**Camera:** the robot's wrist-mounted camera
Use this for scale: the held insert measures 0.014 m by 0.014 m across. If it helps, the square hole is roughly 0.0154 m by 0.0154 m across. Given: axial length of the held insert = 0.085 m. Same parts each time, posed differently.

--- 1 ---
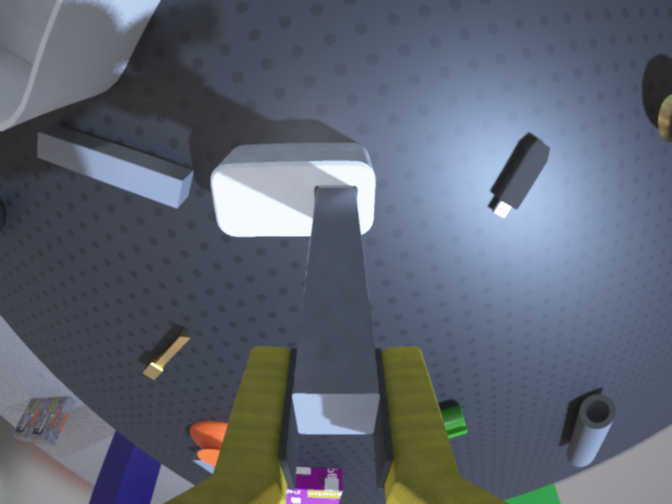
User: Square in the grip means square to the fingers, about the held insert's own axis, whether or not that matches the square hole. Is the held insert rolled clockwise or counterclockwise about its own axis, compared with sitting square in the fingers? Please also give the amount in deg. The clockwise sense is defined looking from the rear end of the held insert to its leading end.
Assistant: 0°

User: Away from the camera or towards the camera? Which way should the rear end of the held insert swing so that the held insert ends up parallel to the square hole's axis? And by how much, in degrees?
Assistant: 0°

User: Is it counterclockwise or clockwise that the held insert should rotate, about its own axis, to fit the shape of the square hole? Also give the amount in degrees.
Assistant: 0°

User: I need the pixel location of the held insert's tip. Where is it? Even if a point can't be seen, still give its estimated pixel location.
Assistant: (336, 205)

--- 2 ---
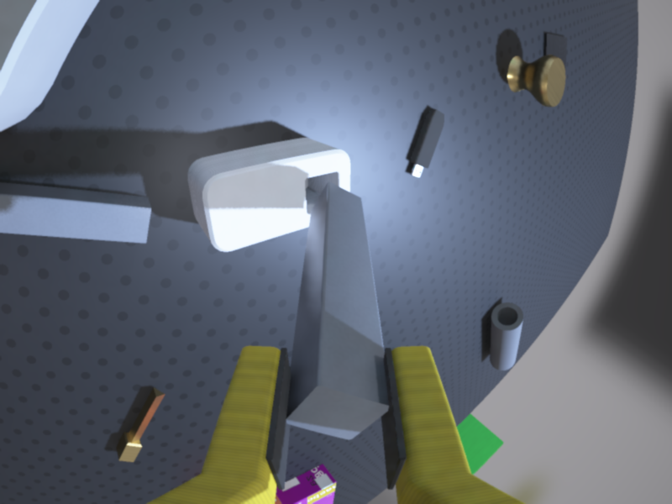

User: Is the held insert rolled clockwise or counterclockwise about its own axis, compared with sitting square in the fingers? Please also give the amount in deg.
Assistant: clockwise, 29°

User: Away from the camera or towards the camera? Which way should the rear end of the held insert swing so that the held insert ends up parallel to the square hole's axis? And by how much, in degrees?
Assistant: away, 27°

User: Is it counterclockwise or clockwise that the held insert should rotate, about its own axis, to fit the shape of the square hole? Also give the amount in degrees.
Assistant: counterclockwise, 29°

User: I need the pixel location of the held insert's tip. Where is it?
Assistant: (336, 205)

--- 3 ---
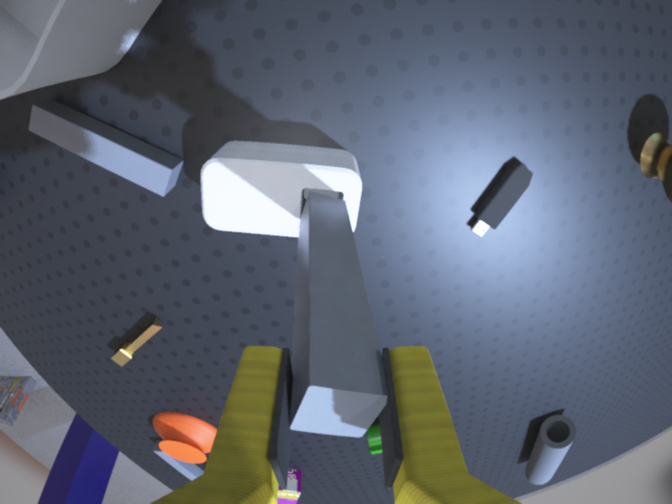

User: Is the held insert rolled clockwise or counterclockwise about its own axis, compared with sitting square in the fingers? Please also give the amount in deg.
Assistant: clockwise, 18°

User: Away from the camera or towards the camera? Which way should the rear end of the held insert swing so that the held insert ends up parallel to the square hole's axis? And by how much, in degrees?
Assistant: away, 2°

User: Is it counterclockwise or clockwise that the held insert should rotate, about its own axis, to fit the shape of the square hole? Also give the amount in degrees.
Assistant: counterclockwise, 11°

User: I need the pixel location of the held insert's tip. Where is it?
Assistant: (322, 212)

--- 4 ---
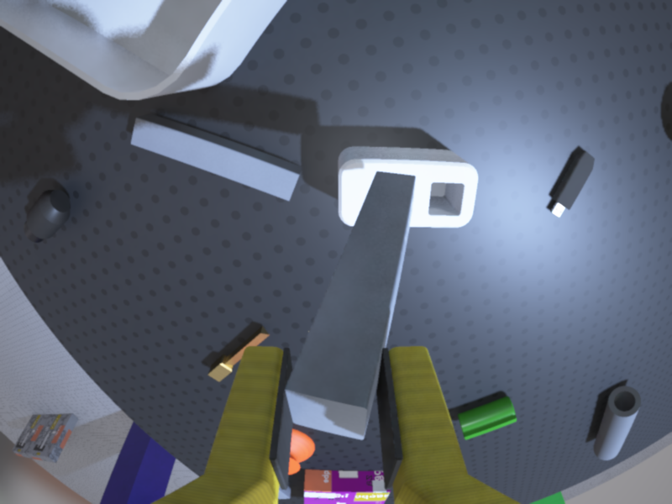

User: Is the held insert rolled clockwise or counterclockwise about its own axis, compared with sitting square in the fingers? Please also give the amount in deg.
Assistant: counterclockwise, 1°

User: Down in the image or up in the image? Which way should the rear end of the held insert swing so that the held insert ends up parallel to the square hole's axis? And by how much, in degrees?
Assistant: up, 9°

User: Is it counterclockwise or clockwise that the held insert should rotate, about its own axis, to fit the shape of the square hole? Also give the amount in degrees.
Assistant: 0°

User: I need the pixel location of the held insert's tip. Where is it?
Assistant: (394, 191)

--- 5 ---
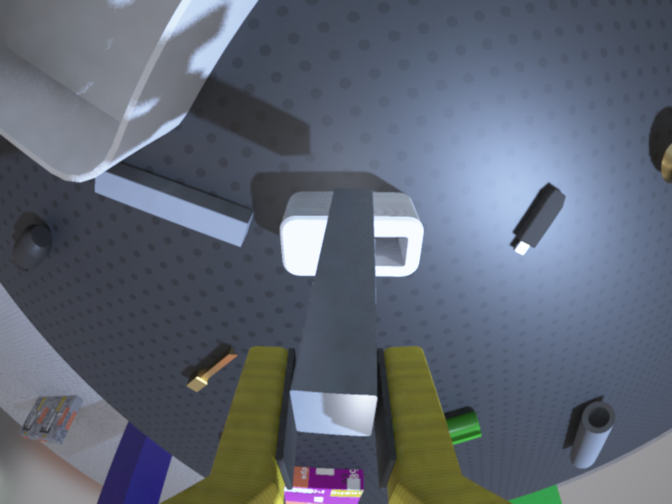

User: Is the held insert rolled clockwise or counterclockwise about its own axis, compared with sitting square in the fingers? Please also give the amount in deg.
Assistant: 0°

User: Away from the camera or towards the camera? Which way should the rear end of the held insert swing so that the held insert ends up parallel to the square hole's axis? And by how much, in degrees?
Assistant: away, 1°

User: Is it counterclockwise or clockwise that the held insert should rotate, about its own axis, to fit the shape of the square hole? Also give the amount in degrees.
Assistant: 0°

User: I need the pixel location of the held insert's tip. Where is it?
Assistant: (353, 206)
